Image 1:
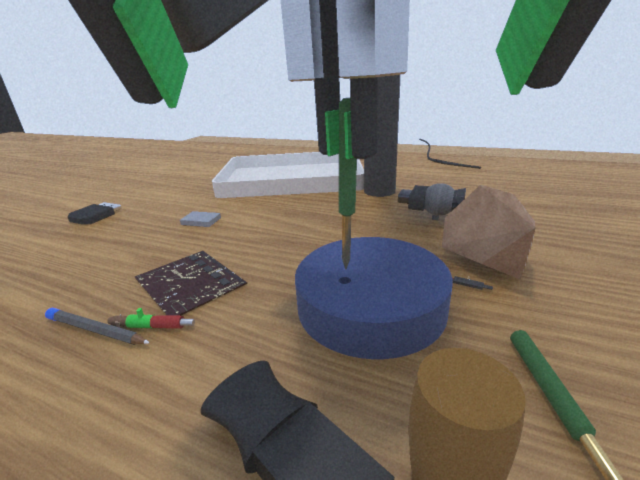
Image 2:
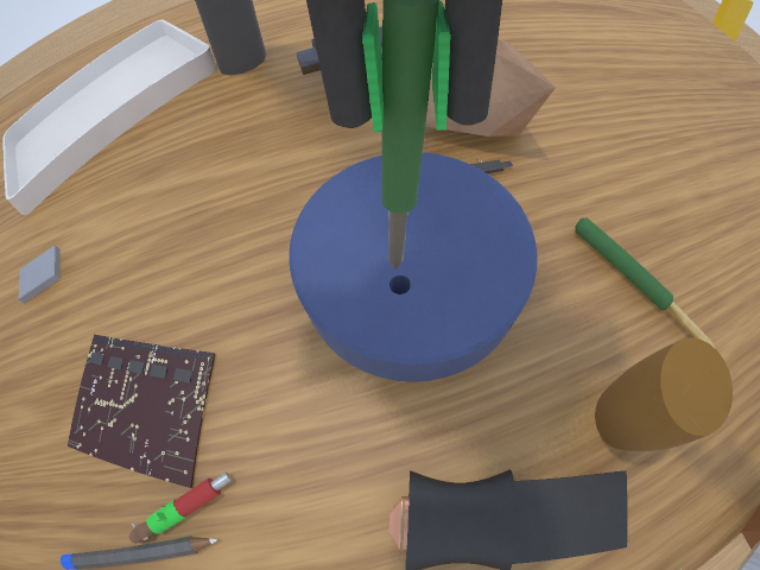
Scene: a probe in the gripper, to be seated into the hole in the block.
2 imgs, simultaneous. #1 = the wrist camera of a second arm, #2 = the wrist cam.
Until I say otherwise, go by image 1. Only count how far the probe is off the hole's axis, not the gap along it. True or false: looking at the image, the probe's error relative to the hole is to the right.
True
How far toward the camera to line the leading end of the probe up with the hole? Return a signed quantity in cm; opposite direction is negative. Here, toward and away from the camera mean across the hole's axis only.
0.4
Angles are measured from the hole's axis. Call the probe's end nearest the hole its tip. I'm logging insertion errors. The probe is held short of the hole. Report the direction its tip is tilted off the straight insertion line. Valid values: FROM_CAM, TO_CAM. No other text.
FROM_CAM
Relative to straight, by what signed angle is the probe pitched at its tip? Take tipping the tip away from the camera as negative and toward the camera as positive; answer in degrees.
-2.3°
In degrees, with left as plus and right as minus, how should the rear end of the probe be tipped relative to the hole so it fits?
+2.0°
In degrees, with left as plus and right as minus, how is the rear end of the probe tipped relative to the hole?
-2.0°
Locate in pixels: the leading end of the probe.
(345, 269)
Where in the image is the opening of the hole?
(344, 280)
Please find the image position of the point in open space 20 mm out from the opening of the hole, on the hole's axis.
(344, 252)
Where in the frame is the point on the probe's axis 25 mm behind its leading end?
(346, 234)
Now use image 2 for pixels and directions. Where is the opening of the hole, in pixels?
(400, 284)
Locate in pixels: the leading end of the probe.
(394, 269)
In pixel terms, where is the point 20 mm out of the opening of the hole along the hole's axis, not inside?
(399, 257)
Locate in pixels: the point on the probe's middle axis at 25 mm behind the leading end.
(397, 230)
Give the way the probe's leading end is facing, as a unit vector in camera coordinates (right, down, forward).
[-0.02, 0.45, 0.89]
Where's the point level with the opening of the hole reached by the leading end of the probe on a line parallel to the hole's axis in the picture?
(395, 276)
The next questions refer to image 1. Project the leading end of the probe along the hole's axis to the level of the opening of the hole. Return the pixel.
(346, 277)
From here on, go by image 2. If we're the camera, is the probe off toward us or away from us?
away from us
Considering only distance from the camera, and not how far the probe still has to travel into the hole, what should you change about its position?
Move it closer to the camera
